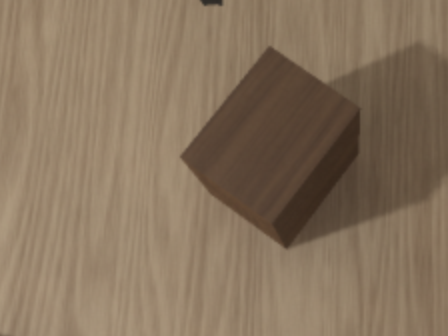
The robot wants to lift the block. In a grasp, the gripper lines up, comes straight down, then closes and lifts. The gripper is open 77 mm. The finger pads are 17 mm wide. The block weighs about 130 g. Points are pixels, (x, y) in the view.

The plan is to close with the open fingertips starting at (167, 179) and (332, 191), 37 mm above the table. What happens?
It's held firmly, and lifts cleanly.
